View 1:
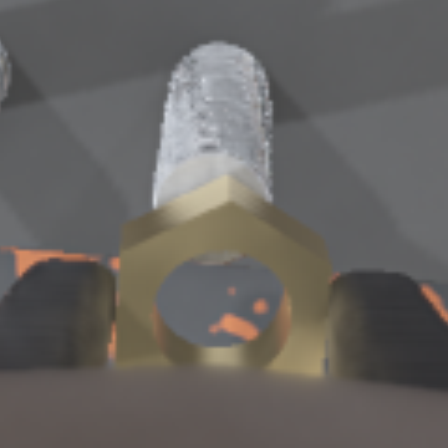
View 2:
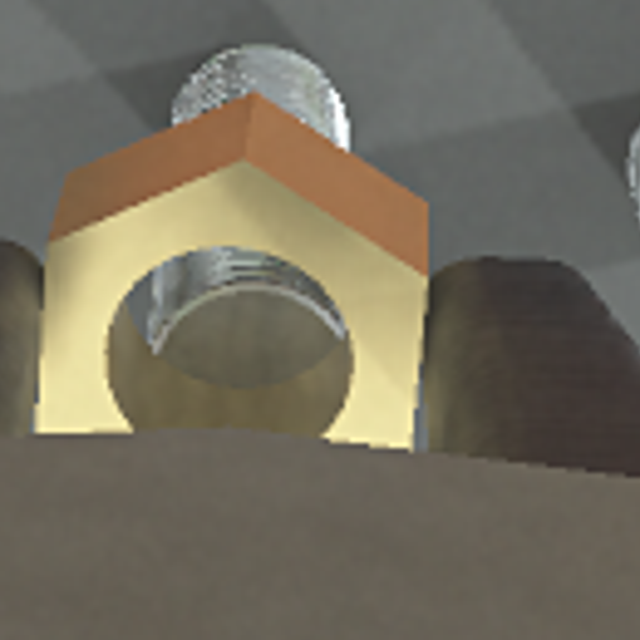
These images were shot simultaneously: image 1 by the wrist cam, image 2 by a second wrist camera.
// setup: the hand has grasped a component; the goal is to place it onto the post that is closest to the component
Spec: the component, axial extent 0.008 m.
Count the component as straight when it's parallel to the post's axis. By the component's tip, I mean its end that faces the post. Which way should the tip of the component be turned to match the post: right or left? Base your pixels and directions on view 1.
Right

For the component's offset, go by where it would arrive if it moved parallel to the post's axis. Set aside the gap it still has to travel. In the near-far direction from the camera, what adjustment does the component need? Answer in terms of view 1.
Move it nearer the camera.

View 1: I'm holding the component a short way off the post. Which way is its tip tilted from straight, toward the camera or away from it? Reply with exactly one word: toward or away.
away

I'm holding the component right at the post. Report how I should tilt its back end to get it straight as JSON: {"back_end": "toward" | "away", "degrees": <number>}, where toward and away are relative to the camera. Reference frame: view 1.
{"back_end": "away", "degrees": 3}

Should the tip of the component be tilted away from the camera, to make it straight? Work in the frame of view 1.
No

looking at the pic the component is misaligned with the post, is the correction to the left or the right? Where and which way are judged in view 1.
to the left
